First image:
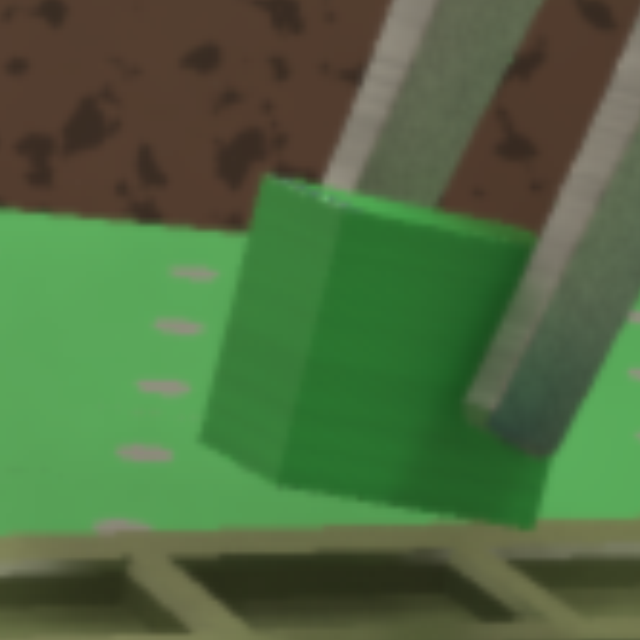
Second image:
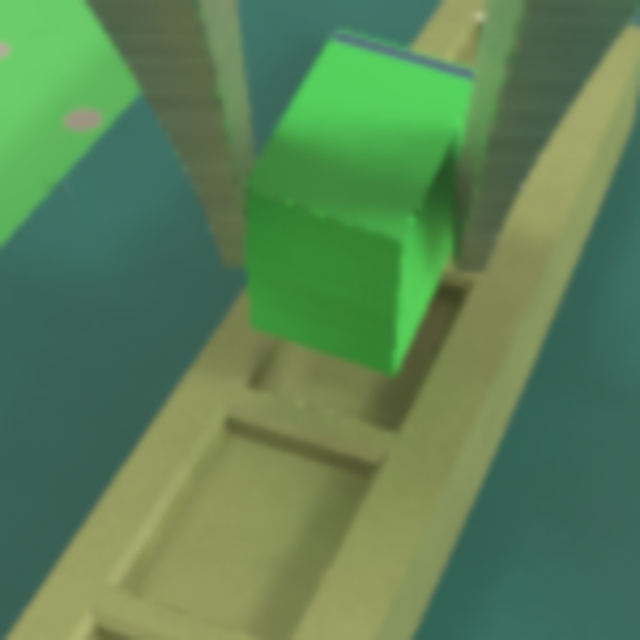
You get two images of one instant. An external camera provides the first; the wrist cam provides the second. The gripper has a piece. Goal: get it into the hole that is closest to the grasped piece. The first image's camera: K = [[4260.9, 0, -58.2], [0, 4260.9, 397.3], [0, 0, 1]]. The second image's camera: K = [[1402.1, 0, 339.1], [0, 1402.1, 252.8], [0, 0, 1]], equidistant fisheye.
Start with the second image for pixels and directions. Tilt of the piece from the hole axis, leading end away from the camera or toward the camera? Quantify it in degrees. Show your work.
If it were straight, the piece would be seen about 49° from end-on
It's seen about 37° from end-on
Its rear end leans 49 - 37 = 12° toward the camera, so its leading end points away from the camera
So: Away, 12°

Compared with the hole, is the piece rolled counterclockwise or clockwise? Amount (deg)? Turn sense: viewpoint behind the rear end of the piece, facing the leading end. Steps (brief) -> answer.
Across its leading end, its midline runs from (295, 247) to (432, 292)
Matched to the hole, that would run from (295, 247) to (432, 293)
So it's rolled about 0°
So: 0°

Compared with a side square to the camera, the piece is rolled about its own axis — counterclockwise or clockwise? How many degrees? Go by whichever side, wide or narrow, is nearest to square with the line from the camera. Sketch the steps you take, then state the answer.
Across its leading end, its midline runs from (295, 247) to (432, 292)
Square to the camera, that would run from (289, 267) to (437, 272)
So it's rolled about 20° clockwise
So: Clockwise, 20°

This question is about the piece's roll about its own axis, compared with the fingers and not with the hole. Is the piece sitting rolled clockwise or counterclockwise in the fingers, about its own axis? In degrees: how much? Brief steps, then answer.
Across its leading end, its midline runs from (295, 247) to (432, 292)
Square in the fingers, that would run from (289, 268) to (437, 271)
So it's rolled about 21° clockwise
So: Clockwise, 21°
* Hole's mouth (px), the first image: (356, 587)
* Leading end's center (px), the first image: (364, 486)
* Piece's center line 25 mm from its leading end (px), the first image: (423, 250)
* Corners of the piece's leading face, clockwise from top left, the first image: (197, 441), (447, 486), (533, 531), (275, 485)
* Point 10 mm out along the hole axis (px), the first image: (366, 495)
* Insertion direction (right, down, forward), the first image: [-0.07, 0.96, 0.27]
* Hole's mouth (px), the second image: (360, 329)
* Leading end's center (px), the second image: (363, 270)
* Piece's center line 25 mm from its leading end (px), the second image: (367, 146)
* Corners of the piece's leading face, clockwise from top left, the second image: (335, 173), (468, 215), (393, 378), (250, 328)
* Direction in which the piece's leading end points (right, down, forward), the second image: [-0.01, 0.62, 0.79]
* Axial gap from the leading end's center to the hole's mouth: 11.0 mm
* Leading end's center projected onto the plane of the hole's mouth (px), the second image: (361, 328)
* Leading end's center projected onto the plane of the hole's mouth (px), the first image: (353, 587)

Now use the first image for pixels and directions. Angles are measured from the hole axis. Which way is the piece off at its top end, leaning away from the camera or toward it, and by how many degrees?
Away from the camera, 8°

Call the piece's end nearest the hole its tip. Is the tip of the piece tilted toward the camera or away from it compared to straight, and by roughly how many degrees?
Toward the camera, 8°
